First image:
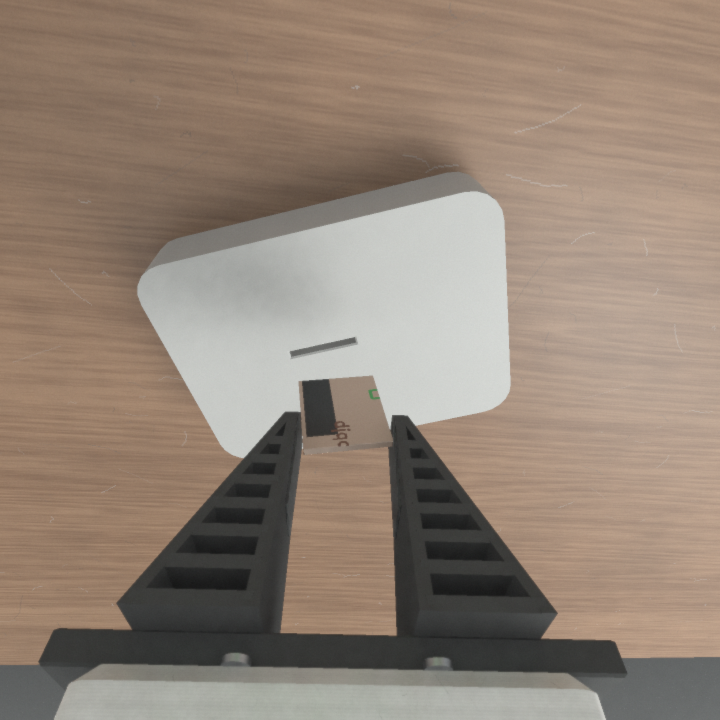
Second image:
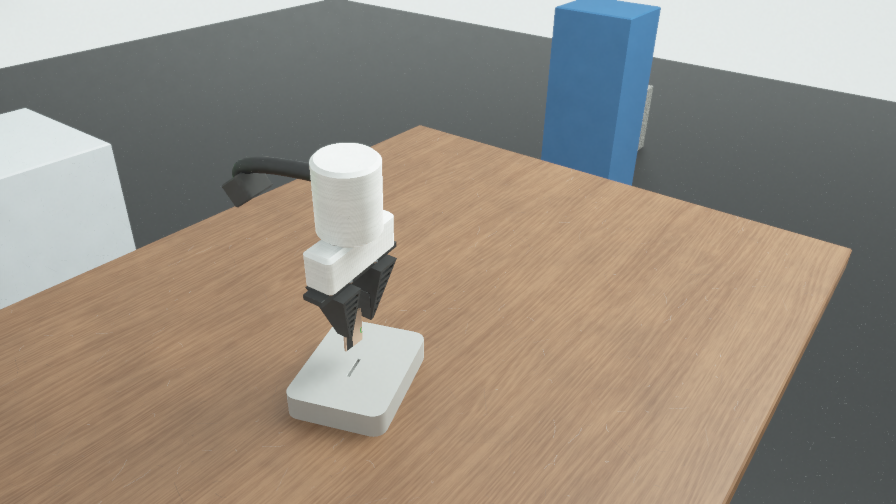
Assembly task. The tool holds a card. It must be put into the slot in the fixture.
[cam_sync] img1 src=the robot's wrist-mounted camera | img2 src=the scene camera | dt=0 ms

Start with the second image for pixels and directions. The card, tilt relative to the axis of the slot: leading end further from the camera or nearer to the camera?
nearer
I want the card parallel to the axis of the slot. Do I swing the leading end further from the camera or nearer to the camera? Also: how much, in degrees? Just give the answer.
6° further
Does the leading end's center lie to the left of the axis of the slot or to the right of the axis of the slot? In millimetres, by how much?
1 mm right
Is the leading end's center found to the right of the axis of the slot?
yes
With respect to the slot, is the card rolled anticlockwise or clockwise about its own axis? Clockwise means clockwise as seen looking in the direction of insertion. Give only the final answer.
clockwise
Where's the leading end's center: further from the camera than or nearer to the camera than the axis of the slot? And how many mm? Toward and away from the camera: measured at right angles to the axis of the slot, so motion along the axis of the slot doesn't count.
4 mm further
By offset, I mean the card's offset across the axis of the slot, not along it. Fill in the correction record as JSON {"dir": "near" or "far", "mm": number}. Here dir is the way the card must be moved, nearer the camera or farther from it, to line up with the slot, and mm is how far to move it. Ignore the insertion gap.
{"dir": "near", "mm": 4}
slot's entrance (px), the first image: [322, 347]
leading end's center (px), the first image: [336, 380]
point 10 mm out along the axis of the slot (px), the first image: [322, 364]
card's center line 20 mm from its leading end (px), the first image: [343, 419]
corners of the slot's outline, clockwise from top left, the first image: [289, 352], [354, 337], [356, 343], [291, 357]
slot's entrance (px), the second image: [353, 367]
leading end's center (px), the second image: [353, 345]
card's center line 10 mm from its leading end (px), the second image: [353, 335]
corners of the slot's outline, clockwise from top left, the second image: [357, 358], [360, 359], [349, 376], [346, 375]
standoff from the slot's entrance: 21 mm
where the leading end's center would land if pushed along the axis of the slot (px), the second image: [354, 364]
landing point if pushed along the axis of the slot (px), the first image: [334, 343]
